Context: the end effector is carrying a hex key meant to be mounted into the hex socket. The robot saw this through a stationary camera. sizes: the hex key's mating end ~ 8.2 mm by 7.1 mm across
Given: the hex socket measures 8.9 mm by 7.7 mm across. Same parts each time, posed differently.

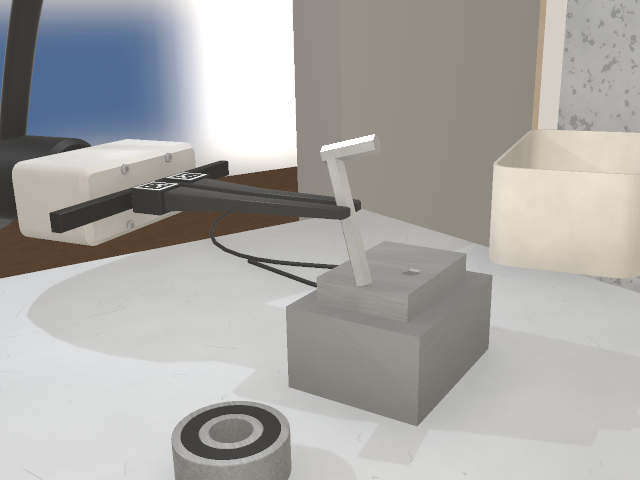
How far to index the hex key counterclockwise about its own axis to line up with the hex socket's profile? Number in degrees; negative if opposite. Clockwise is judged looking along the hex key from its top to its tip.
-8.3
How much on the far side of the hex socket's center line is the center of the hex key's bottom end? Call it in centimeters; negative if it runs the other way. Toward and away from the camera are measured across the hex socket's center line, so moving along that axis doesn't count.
-2.08
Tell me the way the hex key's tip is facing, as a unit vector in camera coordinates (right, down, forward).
[0.24, 0.96, 0.17]
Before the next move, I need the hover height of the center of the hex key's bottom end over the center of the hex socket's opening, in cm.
0.10 cm

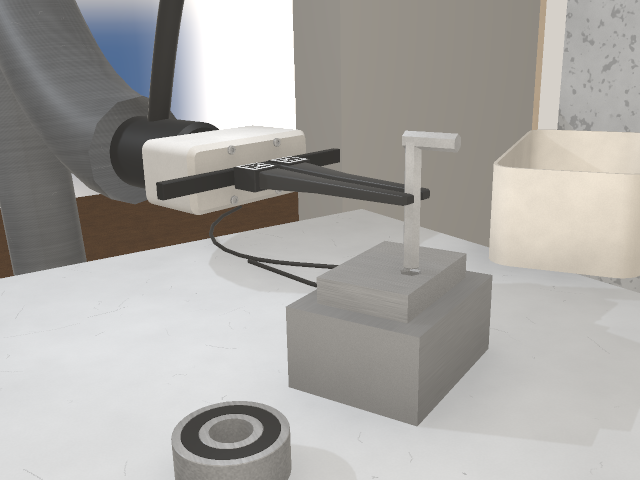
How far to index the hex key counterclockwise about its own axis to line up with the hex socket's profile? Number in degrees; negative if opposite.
0.0
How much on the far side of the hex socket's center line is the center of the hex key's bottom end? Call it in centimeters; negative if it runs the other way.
0.00
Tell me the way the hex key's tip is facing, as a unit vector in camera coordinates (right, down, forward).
[0.02, 0.96, 0.28]
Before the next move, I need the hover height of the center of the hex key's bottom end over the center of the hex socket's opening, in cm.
0.25 cm

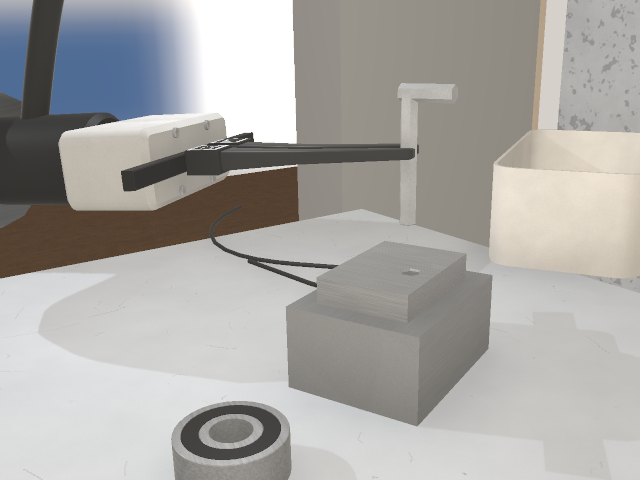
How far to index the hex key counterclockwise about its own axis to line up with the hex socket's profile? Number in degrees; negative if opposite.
-1.7
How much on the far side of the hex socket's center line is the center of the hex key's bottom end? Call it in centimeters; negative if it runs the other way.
+0.12
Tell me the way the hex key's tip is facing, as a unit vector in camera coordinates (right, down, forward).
[0.02, 0.96, 0.29]
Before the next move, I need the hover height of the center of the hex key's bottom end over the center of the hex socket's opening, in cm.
2.34 cm

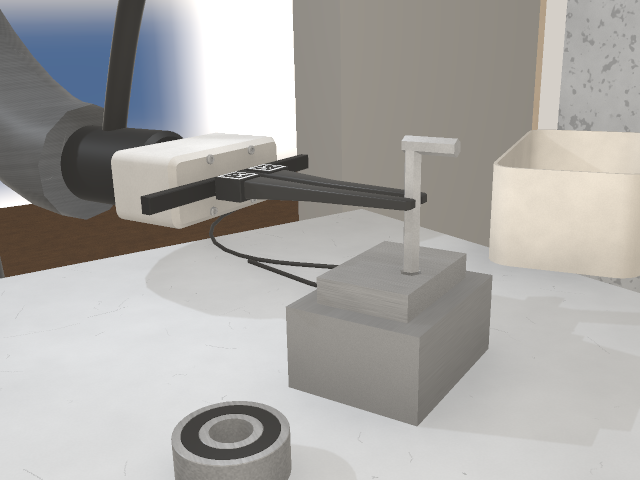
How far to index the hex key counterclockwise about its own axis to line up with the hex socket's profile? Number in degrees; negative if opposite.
0.0
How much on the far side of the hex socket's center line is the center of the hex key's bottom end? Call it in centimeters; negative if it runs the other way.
0.00
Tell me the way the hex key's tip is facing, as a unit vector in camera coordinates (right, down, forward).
[0.02, 0.96, 0.29]
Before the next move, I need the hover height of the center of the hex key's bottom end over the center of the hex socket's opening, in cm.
0.04 cm
